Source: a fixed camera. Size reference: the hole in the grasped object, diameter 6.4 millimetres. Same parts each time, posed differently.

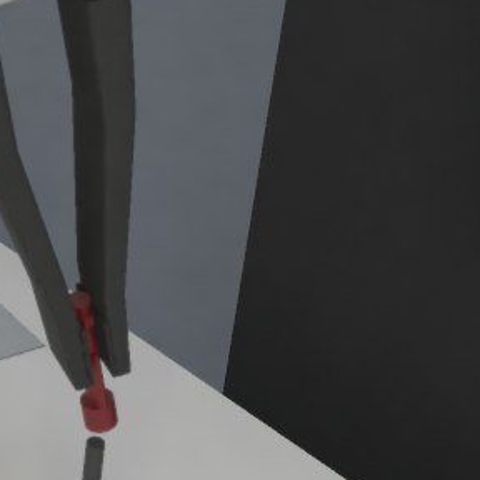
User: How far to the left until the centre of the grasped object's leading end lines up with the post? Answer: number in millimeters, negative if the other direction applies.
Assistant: 1.0
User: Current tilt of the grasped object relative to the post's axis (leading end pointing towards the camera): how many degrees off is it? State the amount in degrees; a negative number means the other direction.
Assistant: -6

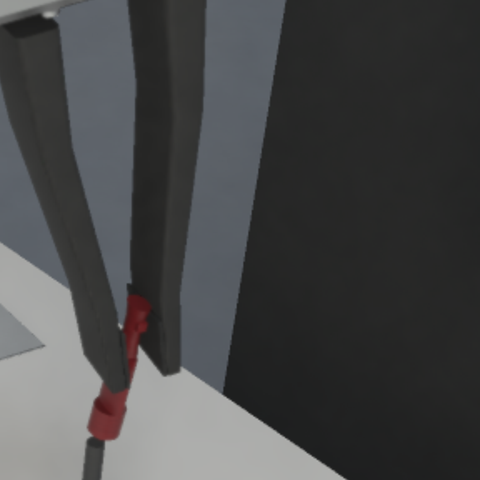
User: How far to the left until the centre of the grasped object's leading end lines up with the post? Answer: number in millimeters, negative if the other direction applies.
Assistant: 1.9

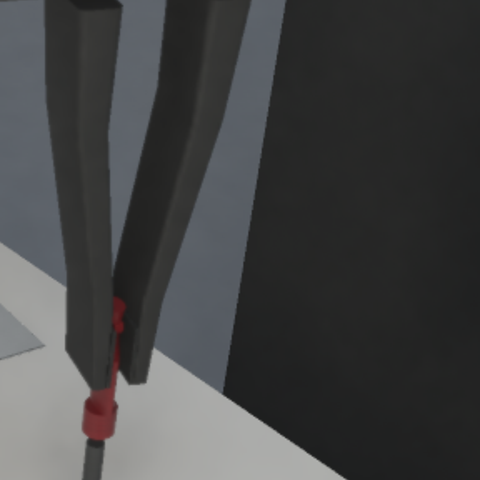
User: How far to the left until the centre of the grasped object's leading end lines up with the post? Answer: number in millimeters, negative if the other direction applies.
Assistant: 0.3
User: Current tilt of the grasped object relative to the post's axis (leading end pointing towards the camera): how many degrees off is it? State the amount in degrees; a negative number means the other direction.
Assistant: -2

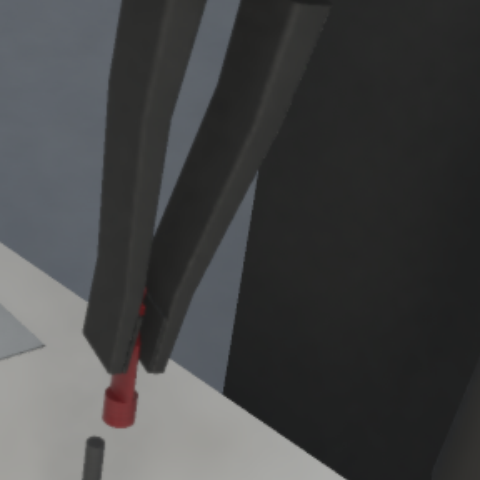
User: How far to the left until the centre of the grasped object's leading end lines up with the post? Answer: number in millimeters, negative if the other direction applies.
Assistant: 6.2
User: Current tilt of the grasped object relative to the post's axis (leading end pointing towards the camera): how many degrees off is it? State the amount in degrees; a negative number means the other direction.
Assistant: 3

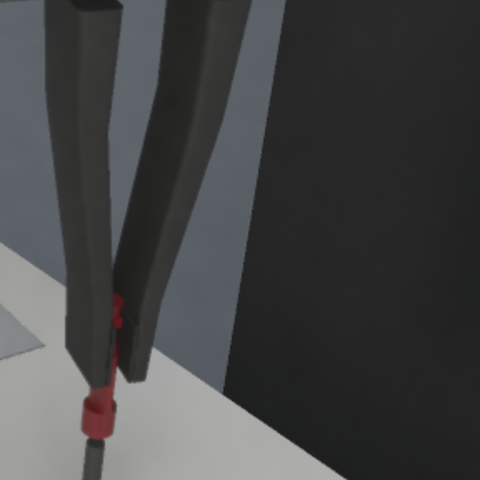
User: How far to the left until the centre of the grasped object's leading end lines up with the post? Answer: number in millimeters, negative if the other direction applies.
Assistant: 0.0
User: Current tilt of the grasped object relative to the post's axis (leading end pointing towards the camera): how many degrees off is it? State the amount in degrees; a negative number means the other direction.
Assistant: 0

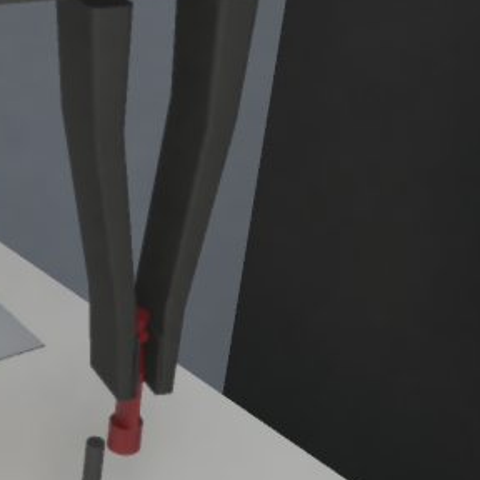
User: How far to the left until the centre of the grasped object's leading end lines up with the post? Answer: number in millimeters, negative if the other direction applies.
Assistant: 8.7
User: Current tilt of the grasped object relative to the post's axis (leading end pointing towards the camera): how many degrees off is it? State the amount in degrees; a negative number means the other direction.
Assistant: 2
